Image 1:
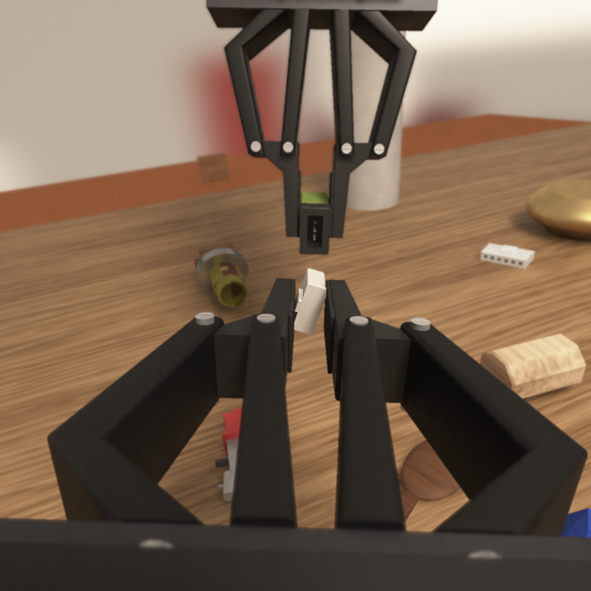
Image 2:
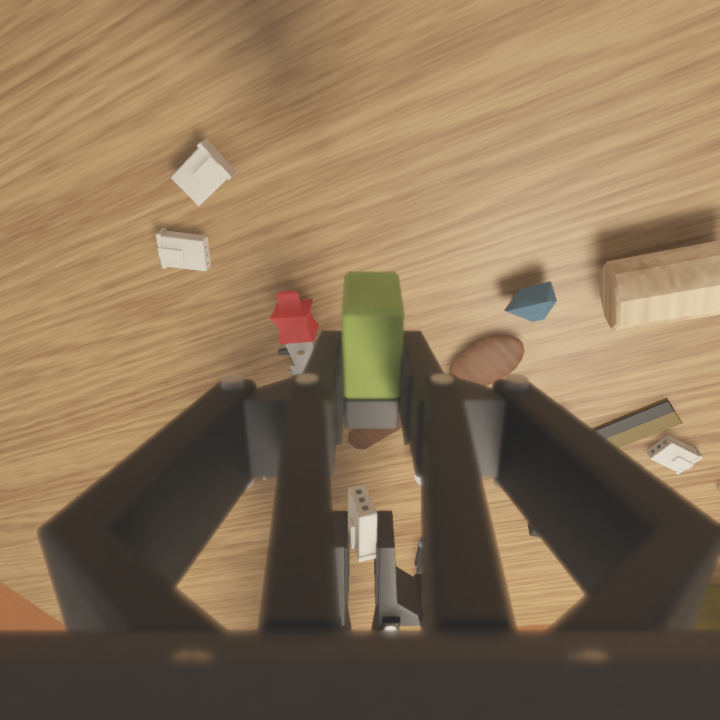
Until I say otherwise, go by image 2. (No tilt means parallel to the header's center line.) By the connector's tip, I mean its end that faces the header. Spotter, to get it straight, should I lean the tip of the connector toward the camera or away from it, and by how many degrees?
Toward the camera, 5°
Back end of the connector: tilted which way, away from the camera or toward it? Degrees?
Toward the camera, 5°
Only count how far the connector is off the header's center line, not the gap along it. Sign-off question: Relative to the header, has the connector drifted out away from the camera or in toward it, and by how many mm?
Out away from the camera, 7.2 mm
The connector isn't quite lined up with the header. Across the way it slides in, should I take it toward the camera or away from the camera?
toward
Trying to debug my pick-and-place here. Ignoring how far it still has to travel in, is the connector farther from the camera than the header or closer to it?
Farther
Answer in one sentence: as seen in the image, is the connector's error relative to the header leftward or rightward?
Its error is leftward.
